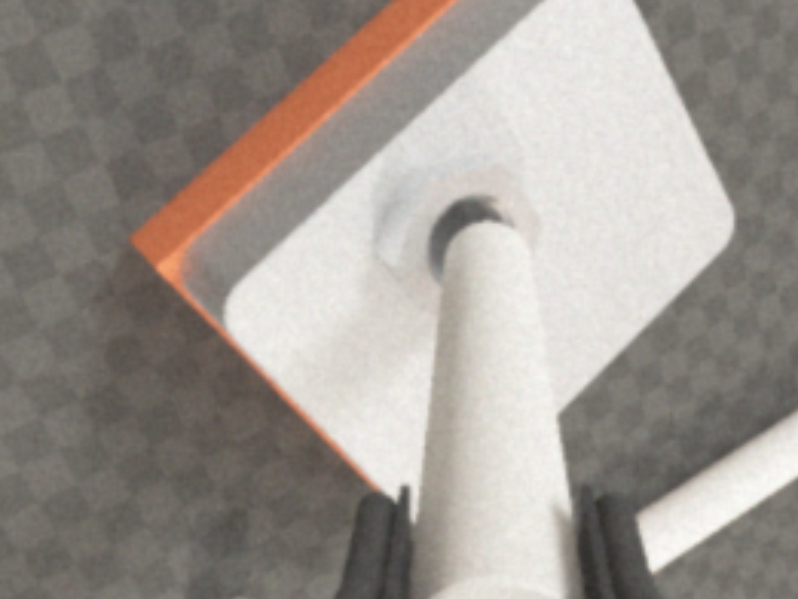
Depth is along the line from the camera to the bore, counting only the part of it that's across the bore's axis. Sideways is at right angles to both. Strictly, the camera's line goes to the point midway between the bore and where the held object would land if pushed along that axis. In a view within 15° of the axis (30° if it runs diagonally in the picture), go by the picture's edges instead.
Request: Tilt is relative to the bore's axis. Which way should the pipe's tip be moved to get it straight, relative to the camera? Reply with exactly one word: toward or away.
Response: toward

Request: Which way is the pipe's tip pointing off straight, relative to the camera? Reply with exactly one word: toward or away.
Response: away

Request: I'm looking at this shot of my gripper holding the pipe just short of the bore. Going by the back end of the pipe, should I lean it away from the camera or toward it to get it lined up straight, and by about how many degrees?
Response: Away from the camera, 28°

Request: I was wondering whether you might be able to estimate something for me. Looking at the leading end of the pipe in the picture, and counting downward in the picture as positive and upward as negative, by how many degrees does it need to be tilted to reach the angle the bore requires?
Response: +14°

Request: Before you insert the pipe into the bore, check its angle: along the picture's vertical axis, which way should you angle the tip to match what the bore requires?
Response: Down

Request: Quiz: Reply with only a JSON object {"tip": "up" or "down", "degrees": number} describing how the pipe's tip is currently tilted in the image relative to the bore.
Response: {"tip": "up", "degrees": 14}

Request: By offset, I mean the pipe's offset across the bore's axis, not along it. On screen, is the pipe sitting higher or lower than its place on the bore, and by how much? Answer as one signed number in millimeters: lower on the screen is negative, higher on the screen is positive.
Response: -2.0 mm

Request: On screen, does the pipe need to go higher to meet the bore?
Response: Yes

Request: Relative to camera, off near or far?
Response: Far

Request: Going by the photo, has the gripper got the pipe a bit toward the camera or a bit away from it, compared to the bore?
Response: A bit away from the camera, 1.3 mm.
